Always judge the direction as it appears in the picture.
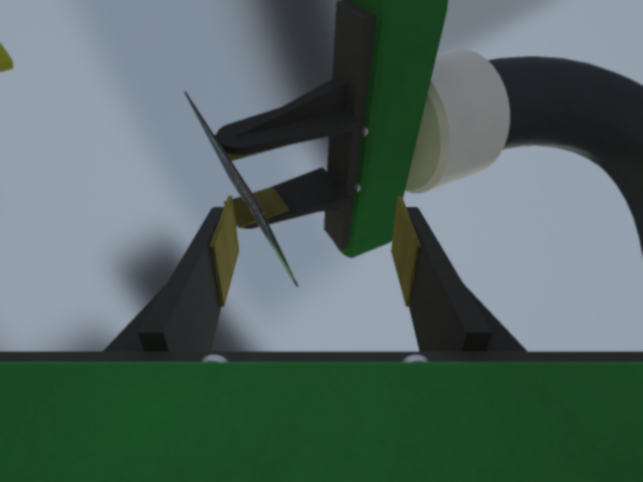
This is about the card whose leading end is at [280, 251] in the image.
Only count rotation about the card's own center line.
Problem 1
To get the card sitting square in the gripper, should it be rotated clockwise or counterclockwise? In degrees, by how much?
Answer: 15° clockwise
